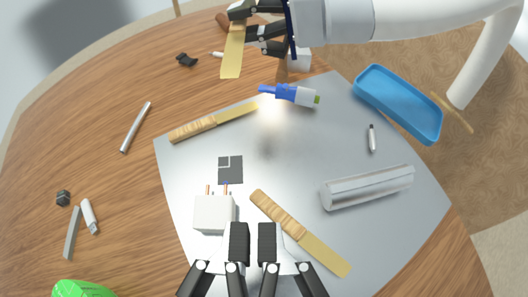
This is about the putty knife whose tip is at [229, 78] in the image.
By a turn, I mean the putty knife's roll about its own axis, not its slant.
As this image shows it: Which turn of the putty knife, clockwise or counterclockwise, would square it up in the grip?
Counterclockwise

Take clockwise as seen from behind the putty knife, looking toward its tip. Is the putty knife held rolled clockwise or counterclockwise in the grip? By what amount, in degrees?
Counterclockwise, 11.4°
